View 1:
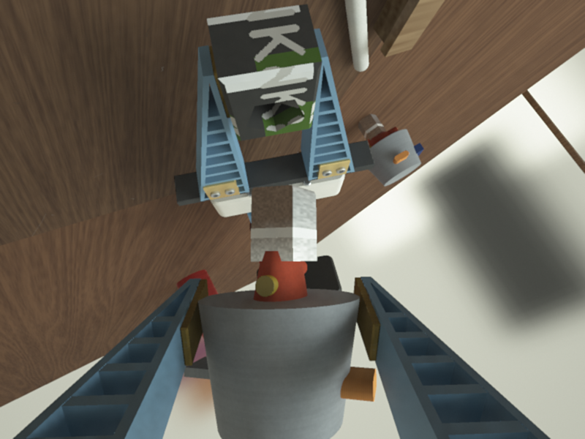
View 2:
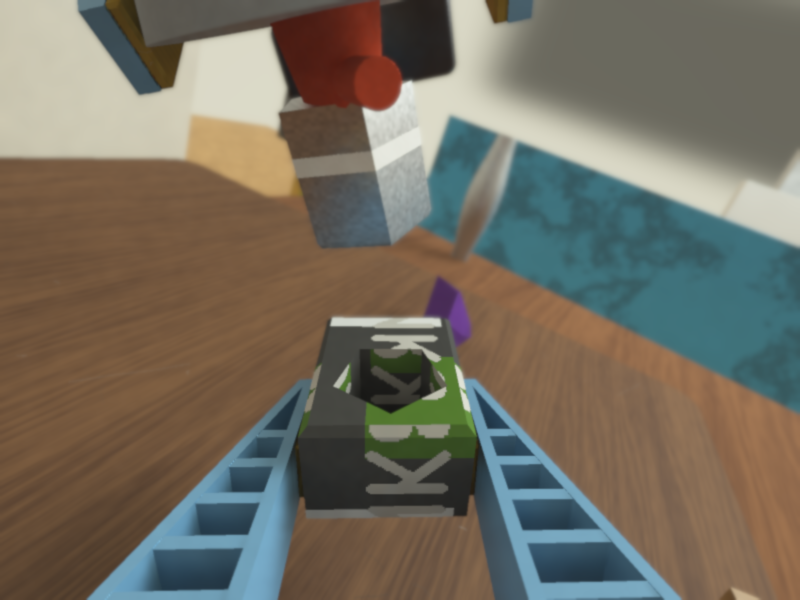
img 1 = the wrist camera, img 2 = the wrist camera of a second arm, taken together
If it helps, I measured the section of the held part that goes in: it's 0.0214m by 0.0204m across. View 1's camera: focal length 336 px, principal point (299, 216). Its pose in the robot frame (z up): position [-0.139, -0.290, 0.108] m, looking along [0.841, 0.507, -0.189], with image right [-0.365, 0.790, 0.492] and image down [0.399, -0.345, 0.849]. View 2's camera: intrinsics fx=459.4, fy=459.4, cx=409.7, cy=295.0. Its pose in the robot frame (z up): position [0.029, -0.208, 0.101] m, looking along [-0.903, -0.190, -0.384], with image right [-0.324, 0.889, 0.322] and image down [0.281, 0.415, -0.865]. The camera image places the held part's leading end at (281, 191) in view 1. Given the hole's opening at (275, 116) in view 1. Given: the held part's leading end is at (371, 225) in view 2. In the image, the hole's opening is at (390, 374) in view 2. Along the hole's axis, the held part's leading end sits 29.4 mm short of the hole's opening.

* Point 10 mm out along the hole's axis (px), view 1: (281, 142)
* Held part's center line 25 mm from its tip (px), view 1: (281, 268)
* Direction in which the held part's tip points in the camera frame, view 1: [-0.01, -0.99, 0.13]
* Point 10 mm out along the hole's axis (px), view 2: (391, 332)
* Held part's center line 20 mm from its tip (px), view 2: (345, 111)
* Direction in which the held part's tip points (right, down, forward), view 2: [0.17, 0.84, 0.52]
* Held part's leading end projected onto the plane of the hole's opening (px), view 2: (373, 359)
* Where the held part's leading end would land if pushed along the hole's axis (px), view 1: (264, 110)
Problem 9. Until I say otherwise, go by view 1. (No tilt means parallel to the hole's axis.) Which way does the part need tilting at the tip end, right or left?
Left
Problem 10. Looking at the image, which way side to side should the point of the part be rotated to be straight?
Left
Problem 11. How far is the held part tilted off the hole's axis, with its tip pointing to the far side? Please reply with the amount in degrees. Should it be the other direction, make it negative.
-4.1
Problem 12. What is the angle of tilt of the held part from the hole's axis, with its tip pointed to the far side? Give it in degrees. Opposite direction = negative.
-4.1
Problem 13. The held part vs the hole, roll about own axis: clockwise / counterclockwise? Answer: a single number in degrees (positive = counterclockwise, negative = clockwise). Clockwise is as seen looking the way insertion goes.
+19.0
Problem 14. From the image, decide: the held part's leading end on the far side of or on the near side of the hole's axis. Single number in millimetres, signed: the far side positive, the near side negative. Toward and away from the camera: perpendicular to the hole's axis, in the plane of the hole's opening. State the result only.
-6
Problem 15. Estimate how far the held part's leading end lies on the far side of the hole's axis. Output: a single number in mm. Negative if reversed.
-6
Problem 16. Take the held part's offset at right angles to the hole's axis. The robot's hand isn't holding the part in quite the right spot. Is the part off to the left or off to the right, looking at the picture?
It's off to the left.
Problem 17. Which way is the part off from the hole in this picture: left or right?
left
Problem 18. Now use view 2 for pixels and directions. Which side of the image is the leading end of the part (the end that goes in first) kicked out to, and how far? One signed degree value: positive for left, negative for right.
-11.5°
